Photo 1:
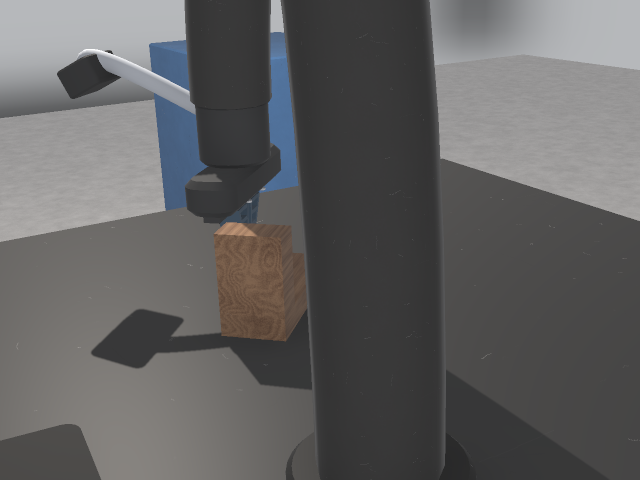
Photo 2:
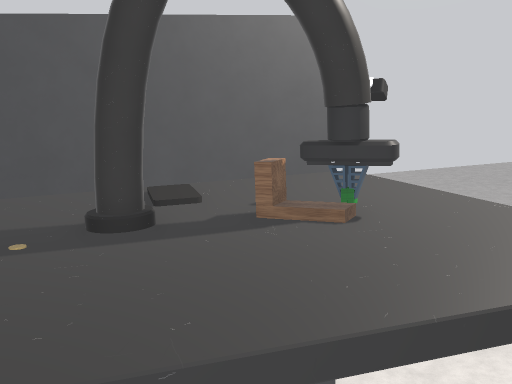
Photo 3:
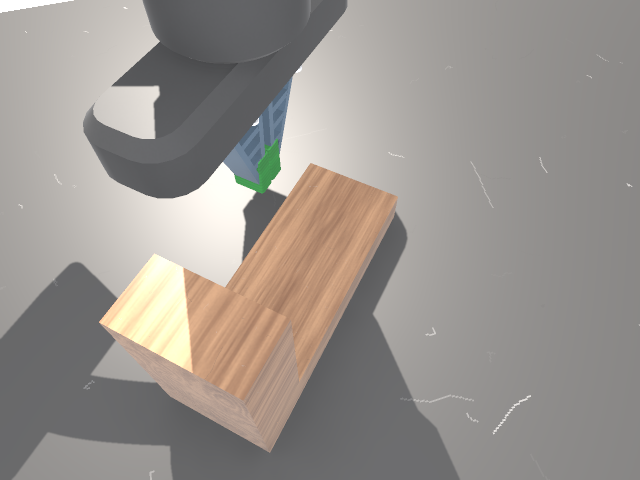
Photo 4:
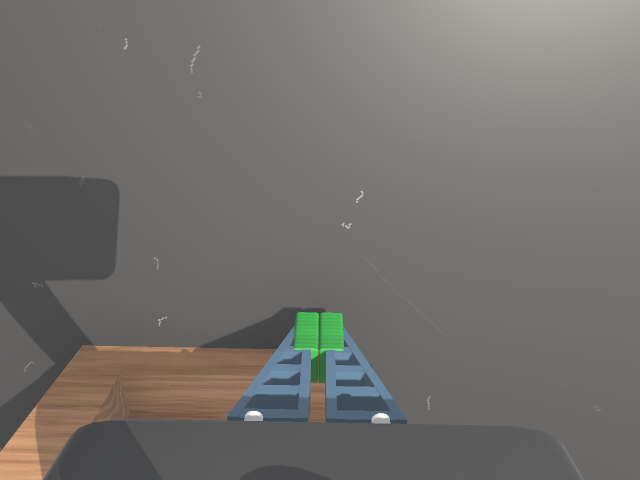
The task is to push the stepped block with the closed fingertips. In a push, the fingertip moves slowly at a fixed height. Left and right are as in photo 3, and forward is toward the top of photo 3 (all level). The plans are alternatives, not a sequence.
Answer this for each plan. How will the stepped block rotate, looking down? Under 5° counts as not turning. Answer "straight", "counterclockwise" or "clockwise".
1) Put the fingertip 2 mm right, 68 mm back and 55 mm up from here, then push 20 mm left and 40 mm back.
counterclockwise
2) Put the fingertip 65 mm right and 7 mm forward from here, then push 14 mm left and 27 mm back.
straight
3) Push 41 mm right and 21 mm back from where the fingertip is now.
clockwise
